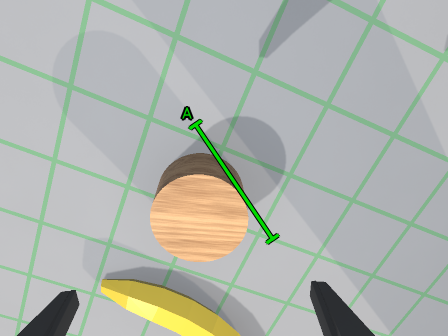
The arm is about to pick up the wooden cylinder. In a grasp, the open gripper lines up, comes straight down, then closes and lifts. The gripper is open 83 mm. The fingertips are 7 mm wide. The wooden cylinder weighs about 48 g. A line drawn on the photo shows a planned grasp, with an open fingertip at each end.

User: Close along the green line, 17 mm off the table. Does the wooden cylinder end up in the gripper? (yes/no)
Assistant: no
